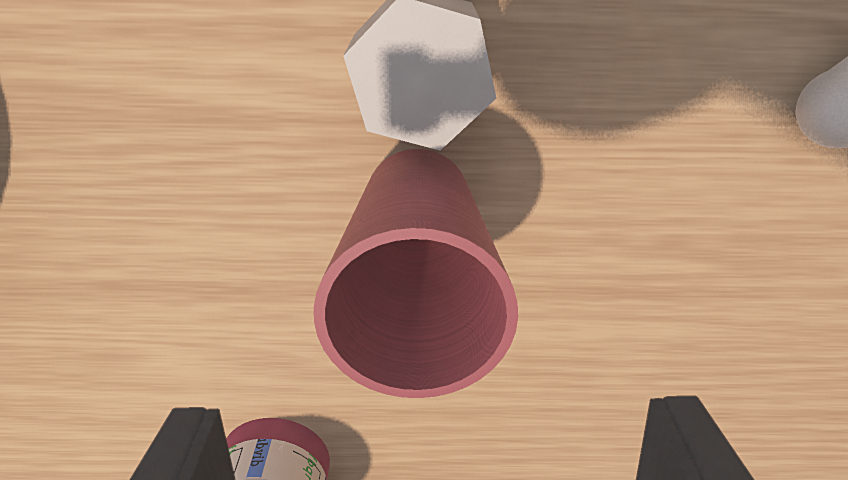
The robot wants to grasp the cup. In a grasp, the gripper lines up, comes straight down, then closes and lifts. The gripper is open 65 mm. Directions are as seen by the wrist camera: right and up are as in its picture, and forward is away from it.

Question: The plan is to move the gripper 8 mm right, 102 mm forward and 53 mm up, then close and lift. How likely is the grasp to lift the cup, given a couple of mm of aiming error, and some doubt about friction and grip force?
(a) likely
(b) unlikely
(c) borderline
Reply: b

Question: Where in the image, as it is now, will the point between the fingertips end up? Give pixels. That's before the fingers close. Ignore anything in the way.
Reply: [454, 177]

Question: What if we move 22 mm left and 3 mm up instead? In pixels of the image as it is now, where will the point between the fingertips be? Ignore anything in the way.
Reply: [293, 427]
